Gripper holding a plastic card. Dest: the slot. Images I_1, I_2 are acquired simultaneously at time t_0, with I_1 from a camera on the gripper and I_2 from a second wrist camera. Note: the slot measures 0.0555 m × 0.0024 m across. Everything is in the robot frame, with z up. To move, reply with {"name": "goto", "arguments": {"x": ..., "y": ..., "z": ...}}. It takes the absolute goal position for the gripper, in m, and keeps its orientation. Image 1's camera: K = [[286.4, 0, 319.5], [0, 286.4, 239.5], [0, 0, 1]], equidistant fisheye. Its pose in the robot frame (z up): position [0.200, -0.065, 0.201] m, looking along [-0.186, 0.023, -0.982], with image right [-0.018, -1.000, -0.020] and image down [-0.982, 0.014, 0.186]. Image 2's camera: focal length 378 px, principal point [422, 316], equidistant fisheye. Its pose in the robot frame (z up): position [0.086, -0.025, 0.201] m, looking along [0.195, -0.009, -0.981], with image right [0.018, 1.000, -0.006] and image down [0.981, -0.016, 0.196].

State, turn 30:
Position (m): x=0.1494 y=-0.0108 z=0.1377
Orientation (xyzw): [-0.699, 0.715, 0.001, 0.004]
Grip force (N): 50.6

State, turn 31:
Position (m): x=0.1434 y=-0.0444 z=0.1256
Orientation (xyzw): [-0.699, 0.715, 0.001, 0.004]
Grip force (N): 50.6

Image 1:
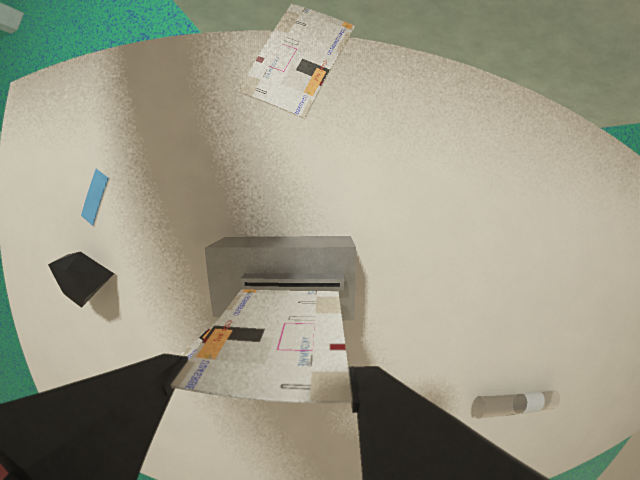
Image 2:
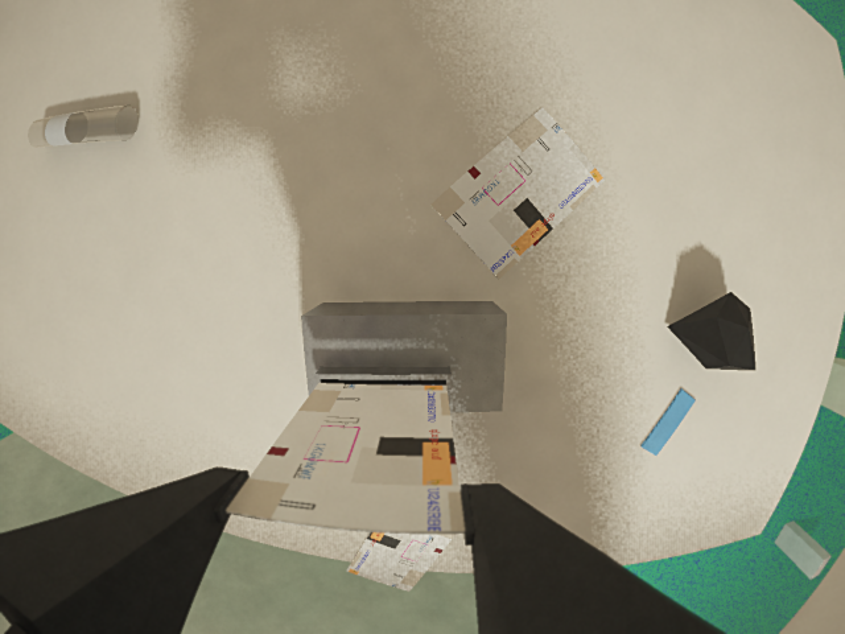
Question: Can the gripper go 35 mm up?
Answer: {"name": "goto", "arguments": {"x": 0.1434, "y": -0.0444, "z": 0.1606}}
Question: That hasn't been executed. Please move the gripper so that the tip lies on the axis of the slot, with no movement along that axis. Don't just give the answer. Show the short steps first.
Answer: Now at x=0.1434 y=-0.0444 z=0.1256
Move by x=0.0012 y=-0.0006 z=0.0000
x: 0.1434 + 0.0012 = 0.1446
y: -0.0444 - 0.0006 = -0.0450
z: 0.1256 + 0.0000 = 0.1256
=> {"name": "goto", "arguments": {"x": 0.1446, "y": -0.0450, "z": 0.1256}}
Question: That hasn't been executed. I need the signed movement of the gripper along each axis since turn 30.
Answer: x=-0.0060 y=-0.0336 z=-0.0121
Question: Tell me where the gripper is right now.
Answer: x=0.1434 y=-0.0444 z=0.1256
